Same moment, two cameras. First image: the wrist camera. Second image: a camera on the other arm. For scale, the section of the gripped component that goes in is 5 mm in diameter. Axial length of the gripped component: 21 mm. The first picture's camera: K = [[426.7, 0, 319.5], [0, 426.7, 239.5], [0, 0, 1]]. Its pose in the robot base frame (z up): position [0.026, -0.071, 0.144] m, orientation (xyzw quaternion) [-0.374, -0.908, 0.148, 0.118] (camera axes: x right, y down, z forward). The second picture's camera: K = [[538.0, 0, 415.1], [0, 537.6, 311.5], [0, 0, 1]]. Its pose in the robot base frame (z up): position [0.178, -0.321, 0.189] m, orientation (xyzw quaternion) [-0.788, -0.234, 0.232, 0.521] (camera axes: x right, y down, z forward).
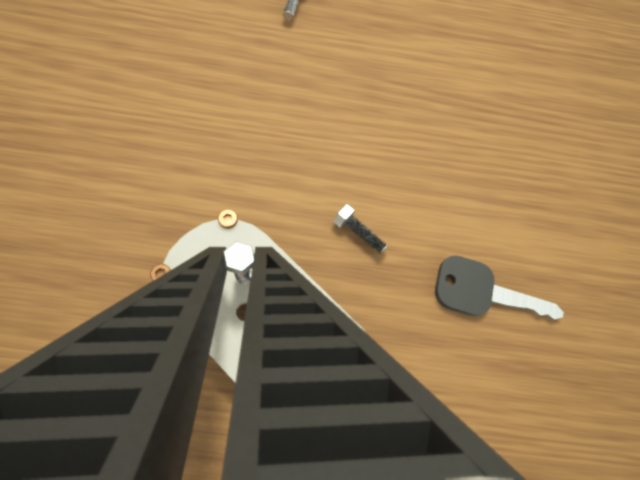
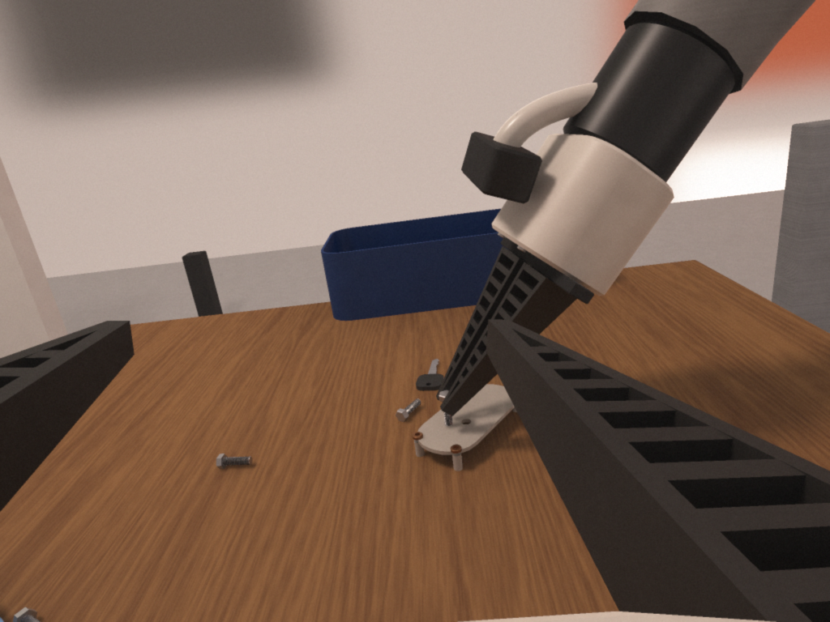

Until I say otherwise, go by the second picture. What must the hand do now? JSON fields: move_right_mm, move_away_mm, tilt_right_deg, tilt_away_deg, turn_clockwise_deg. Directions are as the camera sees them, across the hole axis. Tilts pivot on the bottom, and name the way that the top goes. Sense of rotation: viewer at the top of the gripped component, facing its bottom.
{"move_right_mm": 10.4, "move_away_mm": 2.8, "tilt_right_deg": -1, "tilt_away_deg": -1, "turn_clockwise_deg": 0}
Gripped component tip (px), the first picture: [242, 276]
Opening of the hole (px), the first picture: [245, 311]
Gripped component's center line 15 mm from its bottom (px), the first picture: [240, 262]
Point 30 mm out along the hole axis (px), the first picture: [238, 286]
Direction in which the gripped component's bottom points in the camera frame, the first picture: [-0.12, 0.34, 0.93]
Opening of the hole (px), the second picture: [466, 421]
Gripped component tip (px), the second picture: [448, 424]
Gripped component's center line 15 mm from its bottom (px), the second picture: [446, 402]
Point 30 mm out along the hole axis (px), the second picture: [461, 377]
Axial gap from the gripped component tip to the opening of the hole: 1.2 mm
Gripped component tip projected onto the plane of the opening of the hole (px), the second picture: [449, 426]
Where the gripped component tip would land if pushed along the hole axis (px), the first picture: [243, 277]
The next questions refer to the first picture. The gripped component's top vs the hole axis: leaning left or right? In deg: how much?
1° right
